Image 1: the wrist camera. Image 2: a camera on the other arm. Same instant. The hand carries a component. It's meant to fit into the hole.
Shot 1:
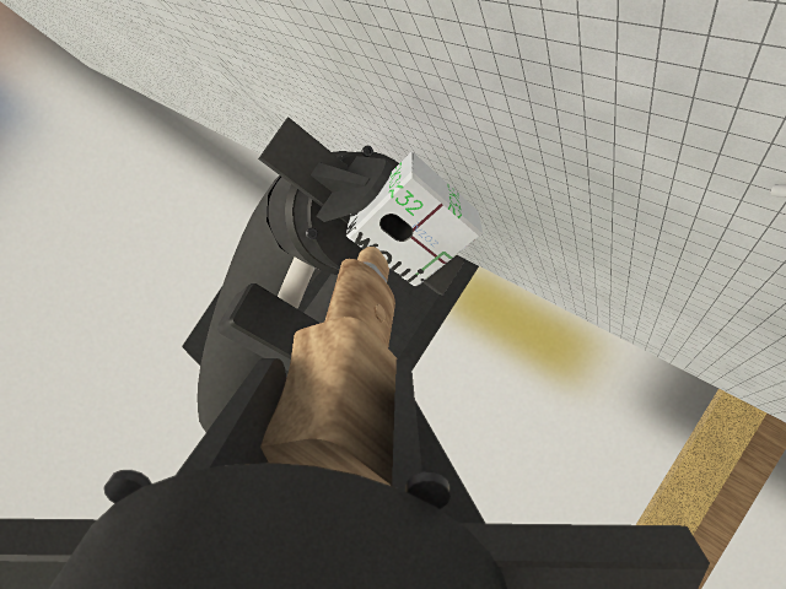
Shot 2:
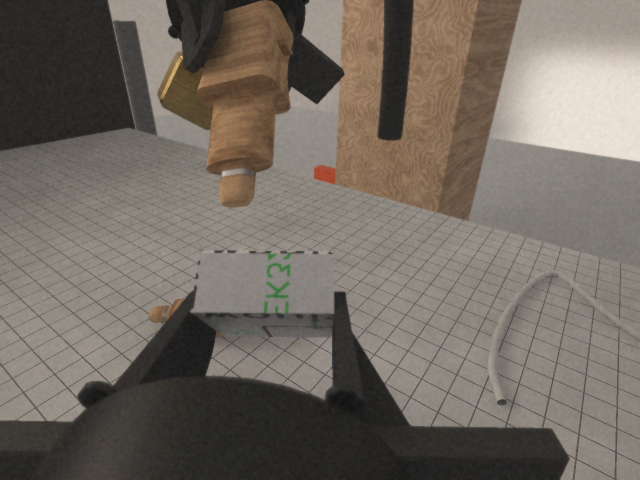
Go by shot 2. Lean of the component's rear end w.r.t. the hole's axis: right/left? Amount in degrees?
left, 2°
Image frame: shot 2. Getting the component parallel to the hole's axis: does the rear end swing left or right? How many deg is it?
right, 2°
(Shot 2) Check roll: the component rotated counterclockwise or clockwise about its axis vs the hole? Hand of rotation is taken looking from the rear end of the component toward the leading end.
clockwise
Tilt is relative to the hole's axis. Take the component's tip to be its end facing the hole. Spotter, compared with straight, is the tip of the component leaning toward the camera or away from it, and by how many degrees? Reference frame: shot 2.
Away from the camera, 8°
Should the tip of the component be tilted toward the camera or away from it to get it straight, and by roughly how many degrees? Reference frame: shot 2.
Toward the camera, 8°
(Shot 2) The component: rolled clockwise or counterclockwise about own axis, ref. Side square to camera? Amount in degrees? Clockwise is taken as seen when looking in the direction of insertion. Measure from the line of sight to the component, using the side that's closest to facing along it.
clockwise, 32°
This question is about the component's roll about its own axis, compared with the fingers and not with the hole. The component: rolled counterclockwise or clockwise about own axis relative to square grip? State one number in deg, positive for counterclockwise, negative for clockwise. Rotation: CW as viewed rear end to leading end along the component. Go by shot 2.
29
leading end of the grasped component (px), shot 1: (375, 257)
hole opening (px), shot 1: (396, 228)
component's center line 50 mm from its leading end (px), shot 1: (342, 407)
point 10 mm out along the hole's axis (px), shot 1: (395, 245)
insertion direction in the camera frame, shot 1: [0.04, -0.66, 0.75]
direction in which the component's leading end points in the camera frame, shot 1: [0.12, -0.73, 0.68]
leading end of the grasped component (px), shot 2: (235, 203)
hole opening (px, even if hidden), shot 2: (250, 269)
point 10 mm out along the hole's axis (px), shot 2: (253, 237)
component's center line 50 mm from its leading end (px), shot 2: (247, 67)
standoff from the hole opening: 20.2 mm
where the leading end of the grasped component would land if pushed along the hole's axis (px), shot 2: (228, 266)
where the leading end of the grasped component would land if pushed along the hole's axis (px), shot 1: (379, 220)
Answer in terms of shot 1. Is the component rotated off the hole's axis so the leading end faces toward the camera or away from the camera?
toward
